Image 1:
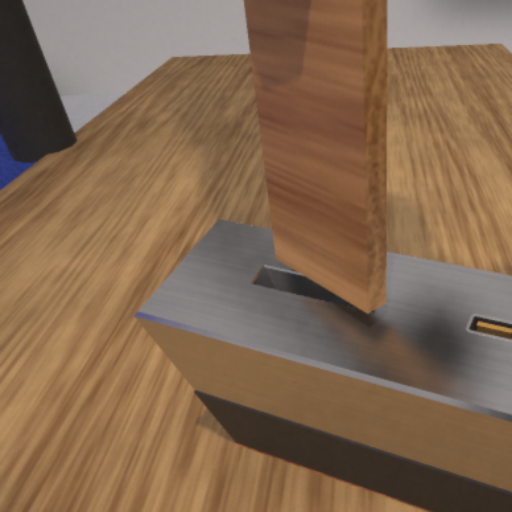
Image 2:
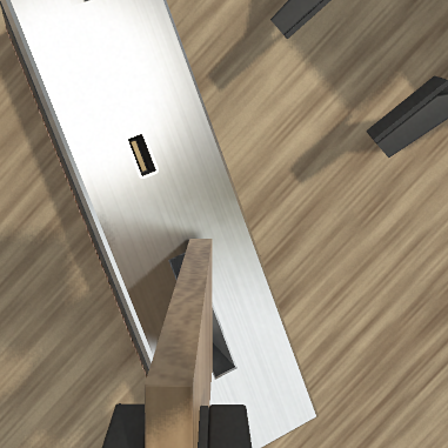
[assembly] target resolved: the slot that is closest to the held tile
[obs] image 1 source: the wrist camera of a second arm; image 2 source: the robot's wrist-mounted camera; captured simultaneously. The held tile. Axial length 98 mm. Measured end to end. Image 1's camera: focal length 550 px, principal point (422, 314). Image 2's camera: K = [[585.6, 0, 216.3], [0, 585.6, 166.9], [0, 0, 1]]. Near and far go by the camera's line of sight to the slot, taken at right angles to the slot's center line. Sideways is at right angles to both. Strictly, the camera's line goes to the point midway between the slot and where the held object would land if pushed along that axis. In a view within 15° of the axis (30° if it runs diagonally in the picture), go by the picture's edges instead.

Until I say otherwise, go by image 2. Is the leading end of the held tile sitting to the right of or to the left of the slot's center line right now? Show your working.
Tip at (201, 303), slot at (203, 315)
Gap along the axis ≈ 4.4 mm
Pushed straight in, it lands at (197, 300)
Its miss has a component of 6.1 px to the left
Scale that way ≈ 3.05 px/mm
Offset = 6.1 / 3.05 = 2.0 mm
Final answer: left

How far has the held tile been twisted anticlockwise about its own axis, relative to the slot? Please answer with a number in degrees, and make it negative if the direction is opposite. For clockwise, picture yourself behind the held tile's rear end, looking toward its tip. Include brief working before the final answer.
Across its tip, its midline runs from (190, 303) to (212, 303)
Matched to the slot, that would run from (191, 307) to (211, 299)
So it's rolled about 20° clockwise
Final answer: -20

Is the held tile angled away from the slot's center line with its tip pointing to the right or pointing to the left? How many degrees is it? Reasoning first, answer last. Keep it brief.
Tip at (201, 303)
50 mm back along its center line: (191, 374)
If it were straight, that would be at (258, 356)
The difference has a component of 64.5 px to the left
At about 4.23 px/mm, that's 64.5 / 4.23 = 15.2 mm
Its rear end leans asin(15.2 / 50) = 18° that way, so its tip points to the right
Final answer: right, 18°

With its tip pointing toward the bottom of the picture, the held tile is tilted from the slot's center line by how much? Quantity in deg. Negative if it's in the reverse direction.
-4

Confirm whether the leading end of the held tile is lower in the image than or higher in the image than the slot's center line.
higher

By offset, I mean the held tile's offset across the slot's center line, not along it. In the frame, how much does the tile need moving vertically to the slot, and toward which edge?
4.9 mm, toward the bottom edge
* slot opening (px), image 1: (315, 287)
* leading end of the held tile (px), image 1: (327, 280)
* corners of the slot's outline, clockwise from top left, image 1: (264, 266), (383, 292), (373, 311), (251, 282)
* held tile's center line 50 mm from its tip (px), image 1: (315, 98)
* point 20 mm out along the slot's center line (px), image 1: (296, 237)
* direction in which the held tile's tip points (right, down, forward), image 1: [-0.04, 0.82, 0.57]
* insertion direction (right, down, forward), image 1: [0.12, 0.63, 0.76]
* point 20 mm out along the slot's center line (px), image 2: (222, 333)
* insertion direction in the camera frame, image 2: [-0.29, -0.02, 0.96]
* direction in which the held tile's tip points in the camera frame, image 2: [0.02, -0.09, 1.00]
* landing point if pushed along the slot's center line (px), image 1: (331, 290)
